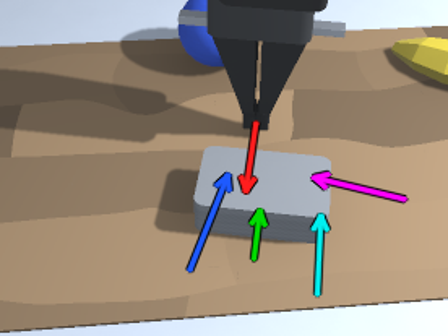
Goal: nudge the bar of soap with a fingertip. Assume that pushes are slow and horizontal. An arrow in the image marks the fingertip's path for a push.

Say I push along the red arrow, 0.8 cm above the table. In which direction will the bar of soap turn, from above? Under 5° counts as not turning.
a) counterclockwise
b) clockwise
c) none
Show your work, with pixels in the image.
The push goes from [256, 123] to [245, 190].
In the image, it goes mostly down.
The center of mass is at [263, 193].
The push's line passes left of the center of mass.
Pushing down, left of the center of mass, turns it counterclockwise.
Answer: a
